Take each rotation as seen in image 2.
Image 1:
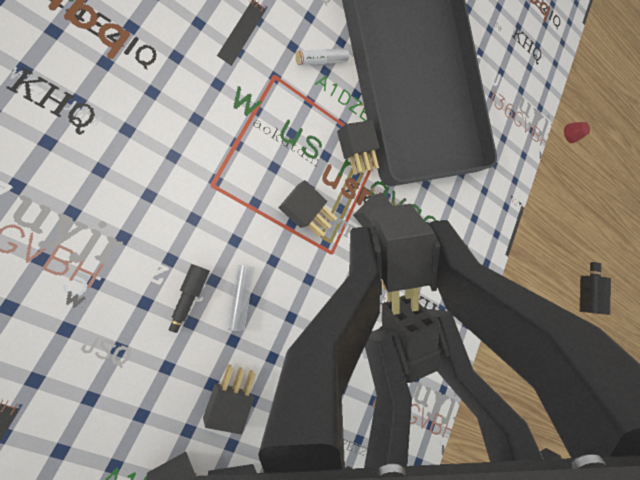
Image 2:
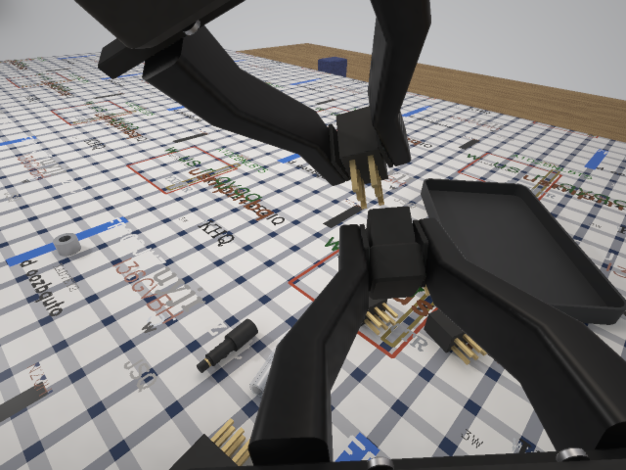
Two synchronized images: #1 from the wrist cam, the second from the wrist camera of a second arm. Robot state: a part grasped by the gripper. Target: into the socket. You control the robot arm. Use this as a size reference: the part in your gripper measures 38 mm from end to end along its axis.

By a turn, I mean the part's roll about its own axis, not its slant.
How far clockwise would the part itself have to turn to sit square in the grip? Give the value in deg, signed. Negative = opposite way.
-8
